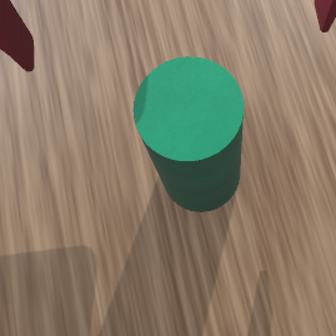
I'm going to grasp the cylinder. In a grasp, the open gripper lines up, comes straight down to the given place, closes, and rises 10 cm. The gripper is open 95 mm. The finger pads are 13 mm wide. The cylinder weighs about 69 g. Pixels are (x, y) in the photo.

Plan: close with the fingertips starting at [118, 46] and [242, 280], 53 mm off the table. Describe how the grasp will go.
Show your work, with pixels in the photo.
Way in: clear.
The fingers overlap it by 33 mm from their tips.
Width at the pads: 33 mm
Once gripped, the pads press on it about 10° from head-on.
Weight: about 69 g
Center of mass: [195, 145], 9 mm horizontally from the middle of where it's gripped
The pads can hold that.
Answer: It's held firmly, and lifts cleanly.
